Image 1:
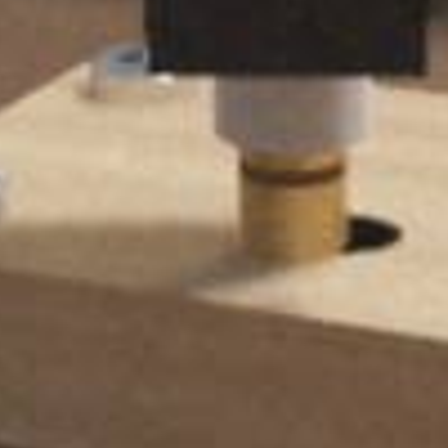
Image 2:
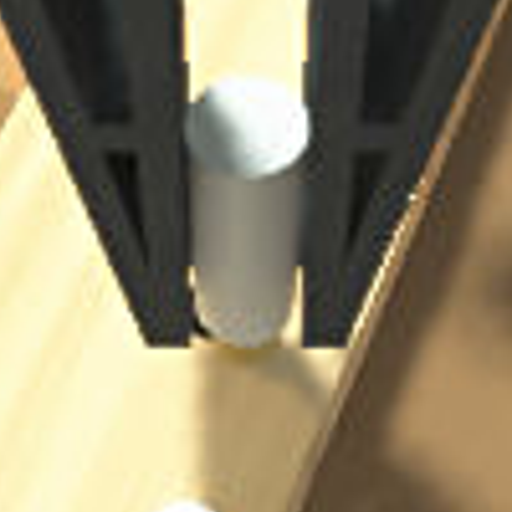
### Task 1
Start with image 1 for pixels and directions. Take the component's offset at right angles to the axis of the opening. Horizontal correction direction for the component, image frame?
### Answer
right

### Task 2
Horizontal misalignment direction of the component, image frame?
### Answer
left

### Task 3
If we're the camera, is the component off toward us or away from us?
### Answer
toward us
